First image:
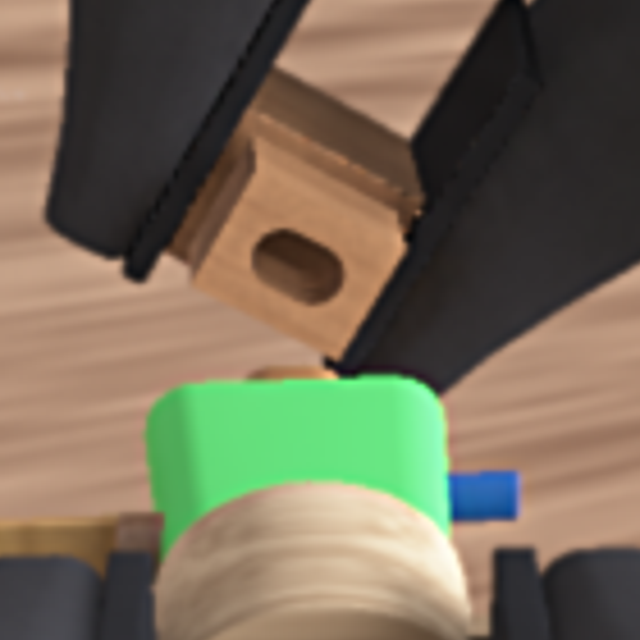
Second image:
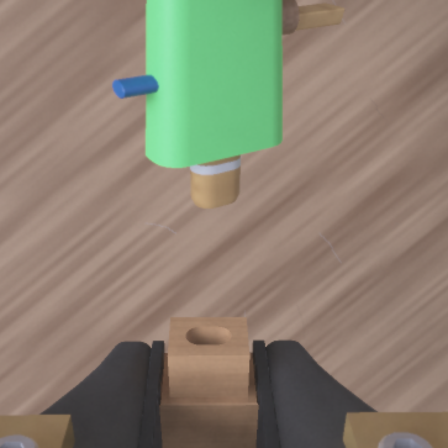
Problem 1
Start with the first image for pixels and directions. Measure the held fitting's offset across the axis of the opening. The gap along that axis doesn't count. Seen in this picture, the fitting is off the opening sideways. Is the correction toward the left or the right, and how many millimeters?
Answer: Toward the right, 1.3 mm
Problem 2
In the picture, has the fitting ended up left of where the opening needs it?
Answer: Yes
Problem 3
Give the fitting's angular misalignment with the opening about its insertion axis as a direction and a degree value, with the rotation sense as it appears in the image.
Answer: anticlockwise 30.4 deg
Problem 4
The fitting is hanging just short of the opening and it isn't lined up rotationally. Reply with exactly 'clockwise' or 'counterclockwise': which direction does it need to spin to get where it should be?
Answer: clockwise
